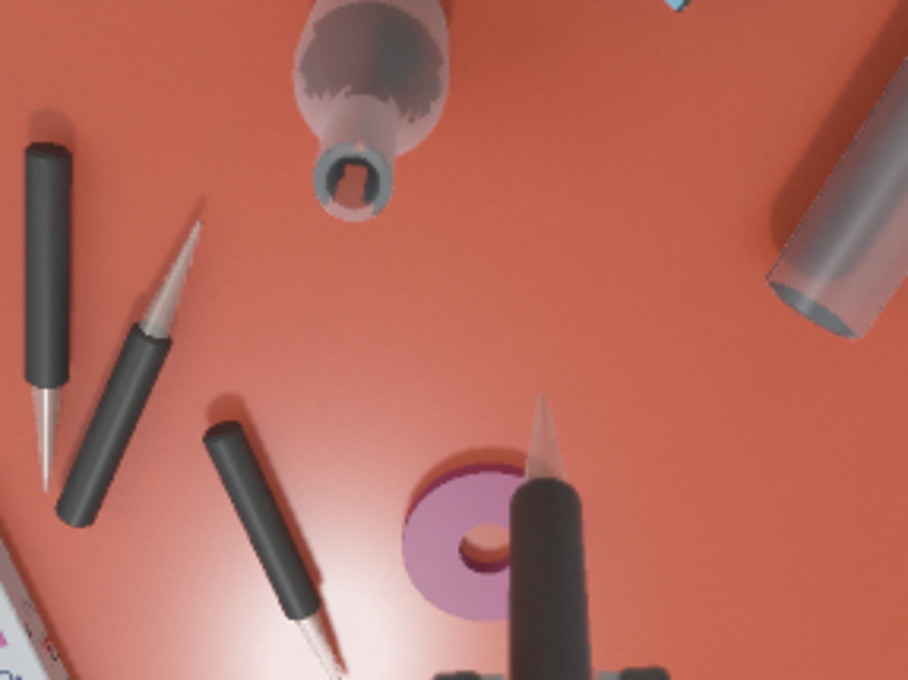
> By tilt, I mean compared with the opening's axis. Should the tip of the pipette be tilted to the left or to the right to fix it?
The tip should be tilted to the left.
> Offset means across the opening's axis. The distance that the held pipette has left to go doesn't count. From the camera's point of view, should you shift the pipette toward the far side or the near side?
The near side
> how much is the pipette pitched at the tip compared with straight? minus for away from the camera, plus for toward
+6°
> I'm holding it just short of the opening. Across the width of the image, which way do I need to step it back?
To the left.
